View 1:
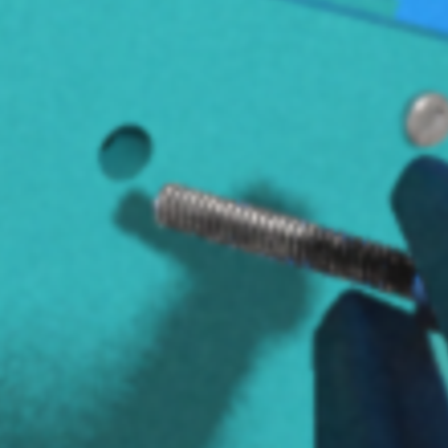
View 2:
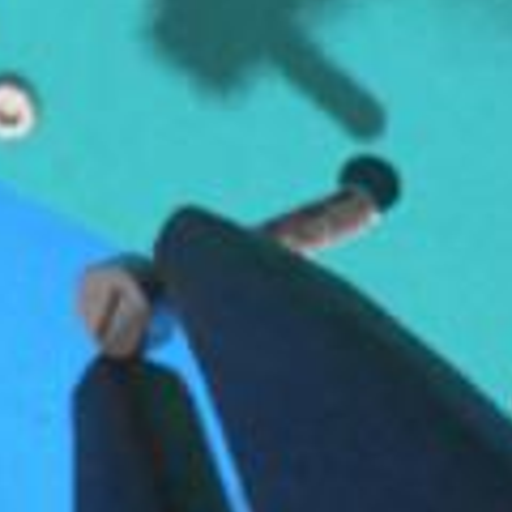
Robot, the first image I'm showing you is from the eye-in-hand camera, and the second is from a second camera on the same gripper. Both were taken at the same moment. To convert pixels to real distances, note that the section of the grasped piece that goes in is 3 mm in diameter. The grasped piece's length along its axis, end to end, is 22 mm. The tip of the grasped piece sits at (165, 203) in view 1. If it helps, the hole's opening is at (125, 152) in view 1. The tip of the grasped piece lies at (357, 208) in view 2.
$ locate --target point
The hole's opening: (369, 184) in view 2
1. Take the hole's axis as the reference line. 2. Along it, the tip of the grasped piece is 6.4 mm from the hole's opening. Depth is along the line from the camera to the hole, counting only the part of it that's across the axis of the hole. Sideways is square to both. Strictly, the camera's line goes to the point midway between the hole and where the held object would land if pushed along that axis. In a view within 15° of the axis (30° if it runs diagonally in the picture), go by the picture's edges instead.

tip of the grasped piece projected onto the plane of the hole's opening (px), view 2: (377, 170)
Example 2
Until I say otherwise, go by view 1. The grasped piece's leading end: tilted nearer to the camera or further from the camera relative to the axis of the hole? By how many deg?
20.5° nearer
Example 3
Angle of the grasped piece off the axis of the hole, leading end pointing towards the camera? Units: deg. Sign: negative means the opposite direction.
20.5
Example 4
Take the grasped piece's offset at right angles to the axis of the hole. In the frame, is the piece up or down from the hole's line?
It's down from the line in the frame.
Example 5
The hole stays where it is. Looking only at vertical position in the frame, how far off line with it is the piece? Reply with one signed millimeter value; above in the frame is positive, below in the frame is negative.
-1.0 mm
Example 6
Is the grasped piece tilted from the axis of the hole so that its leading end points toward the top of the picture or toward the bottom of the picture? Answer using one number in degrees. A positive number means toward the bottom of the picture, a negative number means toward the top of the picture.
18.2
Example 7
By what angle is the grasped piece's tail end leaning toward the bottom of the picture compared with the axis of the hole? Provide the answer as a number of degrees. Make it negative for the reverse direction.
-18.2
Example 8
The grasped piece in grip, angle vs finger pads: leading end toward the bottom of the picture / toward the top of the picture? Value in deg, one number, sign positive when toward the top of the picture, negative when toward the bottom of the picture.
-20.0
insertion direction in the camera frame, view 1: [-0.42, -0.23, 0.88]
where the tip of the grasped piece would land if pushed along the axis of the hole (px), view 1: (119, 167)
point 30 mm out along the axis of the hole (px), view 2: (263, 388)
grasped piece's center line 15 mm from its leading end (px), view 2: (194, 277)
